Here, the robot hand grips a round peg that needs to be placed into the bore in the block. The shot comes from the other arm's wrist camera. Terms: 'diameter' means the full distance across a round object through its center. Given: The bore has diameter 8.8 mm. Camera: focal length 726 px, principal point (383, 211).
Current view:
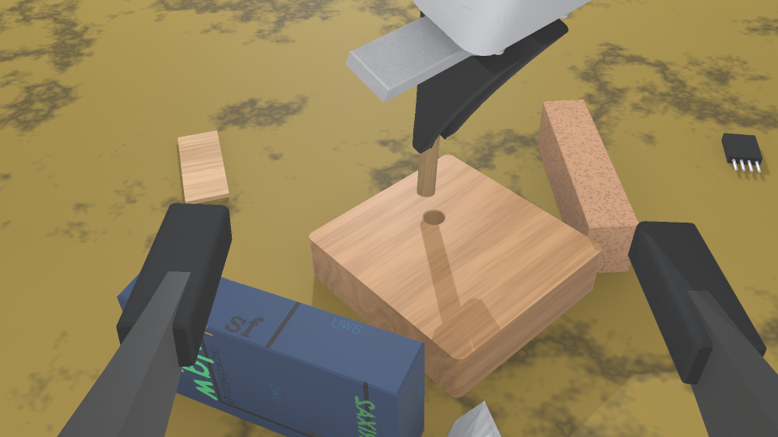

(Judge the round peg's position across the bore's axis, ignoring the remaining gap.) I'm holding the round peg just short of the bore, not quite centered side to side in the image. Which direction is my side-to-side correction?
Rightward.
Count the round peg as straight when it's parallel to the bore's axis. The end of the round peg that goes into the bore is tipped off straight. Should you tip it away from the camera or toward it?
away
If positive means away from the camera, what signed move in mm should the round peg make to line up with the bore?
-8 mm
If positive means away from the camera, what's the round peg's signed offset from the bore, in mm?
+8 mm
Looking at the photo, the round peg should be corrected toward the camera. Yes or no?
Yes
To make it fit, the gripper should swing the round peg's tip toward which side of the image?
Right
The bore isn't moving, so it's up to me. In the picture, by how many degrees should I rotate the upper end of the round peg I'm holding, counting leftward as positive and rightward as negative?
4°
